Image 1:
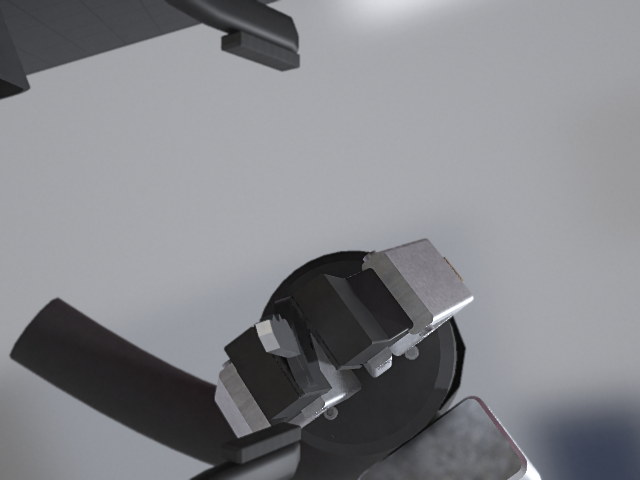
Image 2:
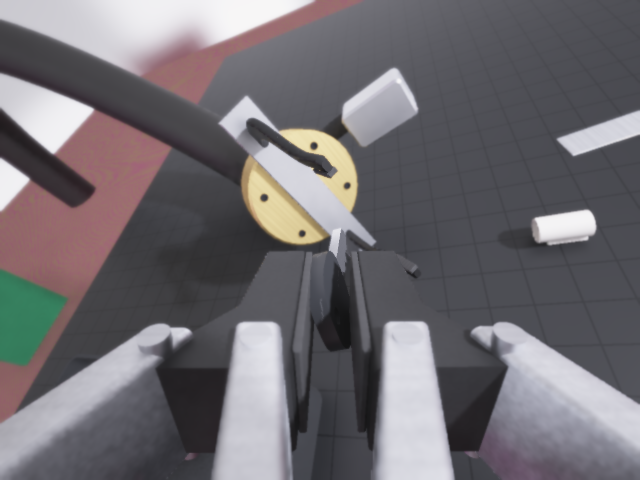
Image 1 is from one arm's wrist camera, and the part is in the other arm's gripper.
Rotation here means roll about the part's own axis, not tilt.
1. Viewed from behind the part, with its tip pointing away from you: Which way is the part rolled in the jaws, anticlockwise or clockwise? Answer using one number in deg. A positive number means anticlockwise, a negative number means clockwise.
18
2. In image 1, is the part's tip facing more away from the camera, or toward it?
Toward
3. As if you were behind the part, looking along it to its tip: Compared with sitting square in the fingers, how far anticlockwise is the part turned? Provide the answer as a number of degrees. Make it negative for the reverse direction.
18
